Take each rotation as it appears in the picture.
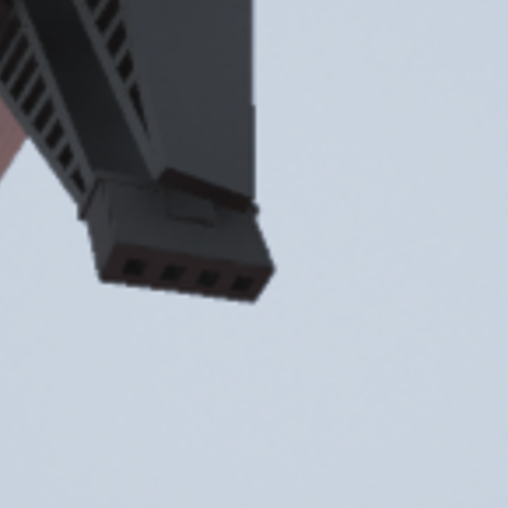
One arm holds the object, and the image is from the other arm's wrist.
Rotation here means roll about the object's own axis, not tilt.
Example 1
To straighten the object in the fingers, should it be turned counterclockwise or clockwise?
clockwise
